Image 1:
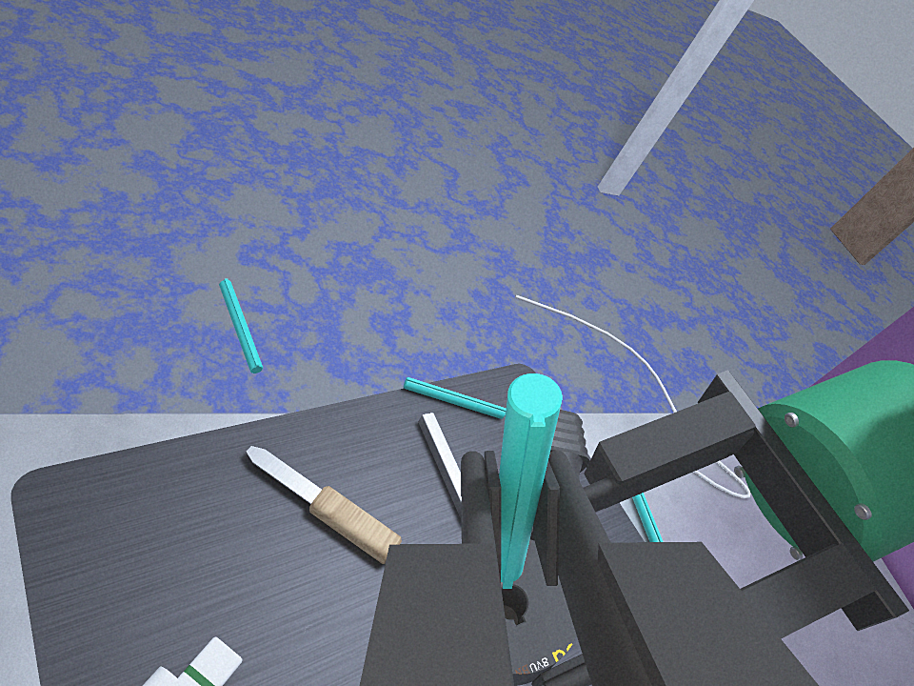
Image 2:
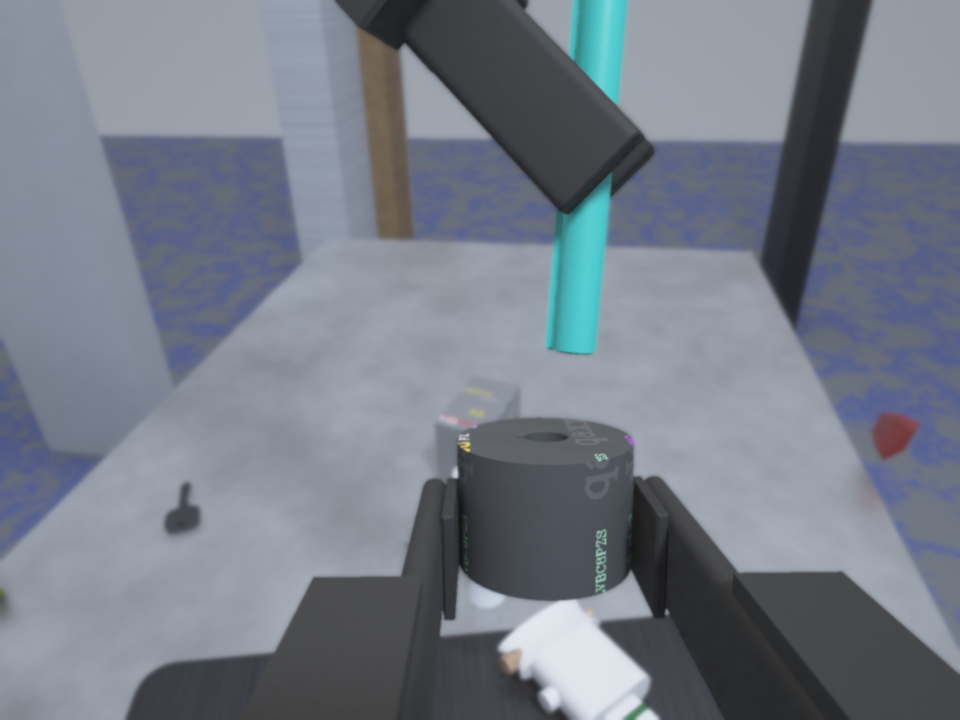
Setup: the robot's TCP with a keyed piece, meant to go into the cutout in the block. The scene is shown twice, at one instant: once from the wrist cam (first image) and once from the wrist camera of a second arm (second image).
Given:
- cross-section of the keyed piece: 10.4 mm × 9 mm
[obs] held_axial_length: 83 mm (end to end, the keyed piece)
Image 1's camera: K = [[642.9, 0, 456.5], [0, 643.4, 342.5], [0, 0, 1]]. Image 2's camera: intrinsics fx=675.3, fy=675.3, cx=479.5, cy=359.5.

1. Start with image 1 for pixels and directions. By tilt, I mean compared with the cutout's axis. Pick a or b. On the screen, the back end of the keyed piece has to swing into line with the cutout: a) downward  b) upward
a

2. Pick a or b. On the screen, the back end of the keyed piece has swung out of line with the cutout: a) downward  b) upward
b

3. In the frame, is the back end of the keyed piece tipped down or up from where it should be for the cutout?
up

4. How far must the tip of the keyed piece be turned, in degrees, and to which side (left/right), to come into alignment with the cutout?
2 degrees, left

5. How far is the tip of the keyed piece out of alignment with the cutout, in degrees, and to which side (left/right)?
2 degrees, right

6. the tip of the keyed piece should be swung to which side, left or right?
left

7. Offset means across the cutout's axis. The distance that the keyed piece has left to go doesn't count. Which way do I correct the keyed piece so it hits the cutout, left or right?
right

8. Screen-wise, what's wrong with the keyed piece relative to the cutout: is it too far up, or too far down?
It's too far up on the screen.

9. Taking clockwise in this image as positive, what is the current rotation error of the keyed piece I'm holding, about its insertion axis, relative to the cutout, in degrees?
+22°

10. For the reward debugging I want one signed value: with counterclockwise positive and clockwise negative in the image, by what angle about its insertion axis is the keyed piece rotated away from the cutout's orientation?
-22°
